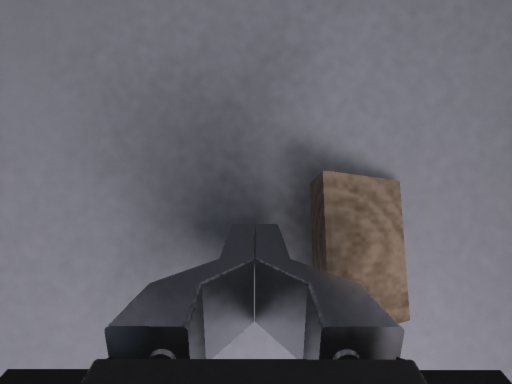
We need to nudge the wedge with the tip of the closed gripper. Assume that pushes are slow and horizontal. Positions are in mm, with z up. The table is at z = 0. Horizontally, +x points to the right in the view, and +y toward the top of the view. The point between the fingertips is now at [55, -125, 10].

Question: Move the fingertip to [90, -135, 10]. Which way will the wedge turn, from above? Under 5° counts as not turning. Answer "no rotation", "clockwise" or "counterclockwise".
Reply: counterclockwise

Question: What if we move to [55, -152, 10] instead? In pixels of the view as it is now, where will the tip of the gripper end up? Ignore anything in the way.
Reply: [254, 323]

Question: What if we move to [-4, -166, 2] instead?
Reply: [103, 357]

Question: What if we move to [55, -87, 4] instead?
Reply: [254, 156]
